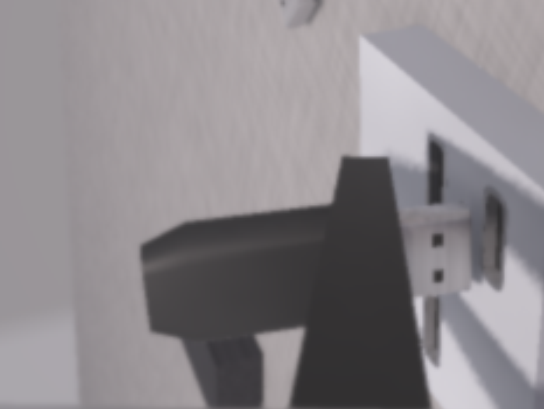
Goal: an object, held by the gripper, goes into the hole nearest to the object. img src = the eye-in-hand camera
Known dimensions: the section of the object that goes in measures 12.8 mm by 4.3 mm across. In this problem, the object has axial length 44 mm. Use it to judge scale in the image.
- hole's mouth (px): [493, 238]
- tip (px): [468, 245]
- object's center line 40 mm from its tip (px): [174, 284]
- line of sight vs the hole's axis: 64°
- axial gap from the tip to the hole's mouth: 2 mm
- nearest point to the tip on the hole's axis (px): [479, 242]
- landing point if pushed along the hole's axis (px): [482, 242]
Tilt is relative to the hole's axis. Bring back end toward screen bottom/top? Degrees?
Toward screen bottom, 6°
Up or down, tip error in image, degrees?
Down 6°
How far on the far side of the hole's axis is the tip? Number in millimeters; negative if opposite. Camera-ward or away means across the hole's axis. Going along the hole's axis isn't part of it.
4
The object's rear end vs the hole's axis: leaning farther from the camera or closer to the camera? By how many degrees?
farther, 12°
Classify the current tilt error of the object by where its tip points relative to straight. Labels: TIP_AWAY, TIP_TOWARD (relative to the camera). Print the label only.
TIP_TOWARD
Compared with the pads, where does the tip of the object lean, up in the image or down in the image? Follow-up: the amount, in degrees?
up, 3°
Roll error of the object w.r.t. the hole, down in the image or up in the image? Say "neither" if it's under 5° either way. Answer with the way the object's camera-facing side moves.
neither
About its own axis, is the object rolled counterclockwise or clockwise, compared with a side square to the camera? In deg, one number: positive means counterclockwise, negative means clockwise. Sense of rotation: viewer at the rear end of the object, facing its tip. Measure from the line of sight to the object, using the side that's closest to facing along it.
-32
